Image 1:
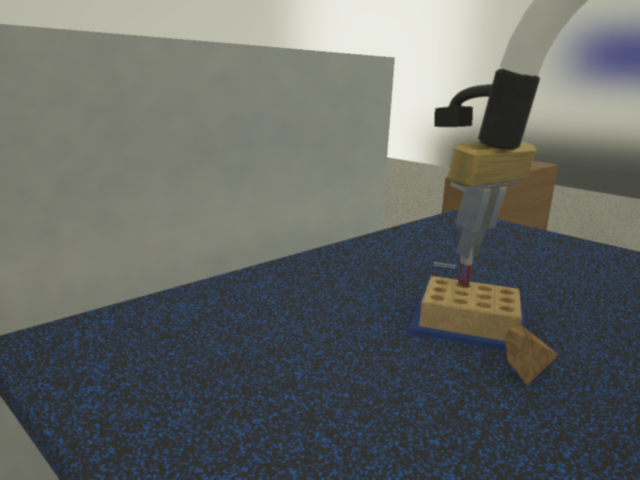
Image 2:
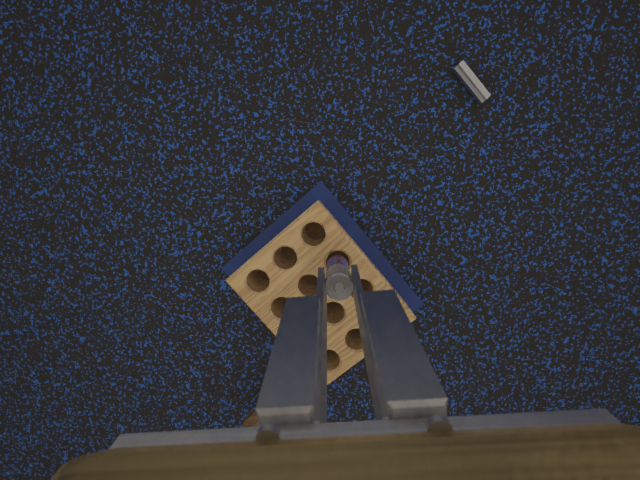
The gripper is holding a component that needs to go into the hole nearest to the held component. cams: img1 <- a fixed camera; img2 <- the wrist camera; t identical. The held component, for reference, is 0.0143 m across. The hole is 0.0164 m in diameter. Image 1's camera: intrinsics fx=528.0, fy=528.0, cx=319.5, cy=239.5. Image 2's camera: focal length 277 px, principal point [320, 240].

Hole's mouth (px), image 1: [463, 285]
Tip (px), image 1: [463, 283]
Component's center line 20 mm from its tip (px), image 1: [465, 268]
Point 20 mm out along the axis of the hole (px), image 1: [465, 269]
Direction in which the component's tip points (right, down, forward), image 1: [-0.03, 0.96, 0.29]
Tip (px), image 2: [337, 265]
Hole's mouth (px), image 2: [337, 263]
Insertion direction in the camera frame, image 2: [0.04, -0.14, 0.99]
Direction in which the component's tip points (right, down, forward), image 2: [0.04, -0.13, 0.99]
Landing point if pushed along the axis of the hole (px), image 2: [337, 264]
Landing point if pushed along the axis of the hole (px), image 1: [463, 285]
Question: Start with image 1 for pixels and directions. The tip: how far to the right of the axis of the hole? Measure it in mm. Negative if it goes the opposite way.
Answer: 0
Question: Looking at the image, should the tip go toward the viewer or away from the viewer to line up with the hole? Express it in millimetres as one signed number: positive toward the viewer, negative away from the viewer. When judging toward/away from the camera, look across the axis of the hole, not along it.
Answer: -1
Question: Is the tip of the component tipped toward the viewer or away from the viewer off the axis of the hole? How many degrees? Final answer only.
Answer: 1° toward
